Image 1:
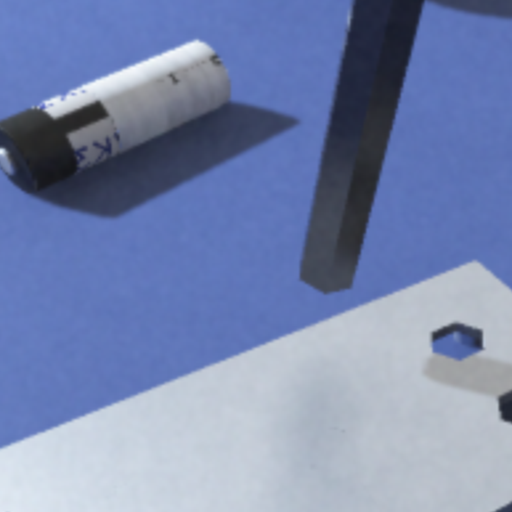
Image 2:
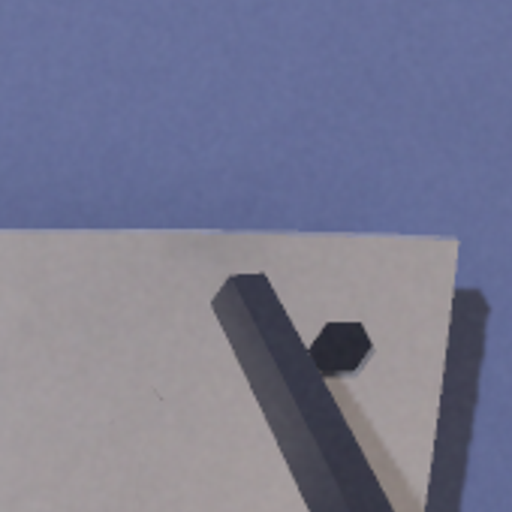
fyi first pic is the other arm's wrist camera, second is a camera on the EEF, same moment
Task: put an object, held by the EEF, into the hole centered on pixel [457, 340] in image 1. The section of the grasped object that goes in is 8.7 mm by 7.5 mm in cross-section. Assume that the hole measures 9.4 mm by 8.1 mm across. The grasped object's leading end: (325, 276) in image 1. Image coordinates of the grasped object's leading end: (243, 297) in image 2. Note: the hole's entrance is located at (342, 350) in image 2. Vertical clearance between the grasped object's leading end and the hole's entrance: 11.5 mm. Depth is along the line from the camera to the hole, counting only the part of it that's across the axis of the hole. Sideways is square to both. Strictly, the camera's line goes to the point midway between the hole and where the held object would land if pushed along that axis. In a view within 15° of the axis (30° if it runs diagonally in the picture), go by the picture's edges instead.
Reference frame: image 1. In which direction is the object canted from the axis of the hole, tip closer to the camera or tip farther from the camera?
farther

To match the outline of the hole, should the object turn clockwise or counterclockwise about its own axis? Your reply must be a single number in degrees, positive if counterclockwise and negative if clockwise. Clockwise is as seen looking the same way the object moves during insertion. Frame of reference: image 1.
0

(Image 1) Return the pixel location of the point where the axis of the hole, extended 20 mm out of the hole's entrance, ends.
(455, 231)

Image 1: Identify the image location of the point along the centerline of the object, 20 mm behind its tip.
(350, 164)

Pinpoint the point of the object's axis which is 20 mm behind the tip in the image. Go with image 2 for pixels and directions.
(294, 397)

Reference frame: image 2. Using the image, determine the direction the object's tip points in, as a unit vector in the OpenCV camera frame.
[-0.19, -0.67, 0.72]

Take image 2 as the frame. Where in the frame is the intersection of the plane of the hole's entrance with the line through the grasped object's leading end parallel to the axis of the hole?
(233, 267)

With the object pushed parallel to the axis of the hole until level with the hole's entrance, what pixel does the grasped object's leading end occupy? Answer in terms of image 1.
(333, 337)

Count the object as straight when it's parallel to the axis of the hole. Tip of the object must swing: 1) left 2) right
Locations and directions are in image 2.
2

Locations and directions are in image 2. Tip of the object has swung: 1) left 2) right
1
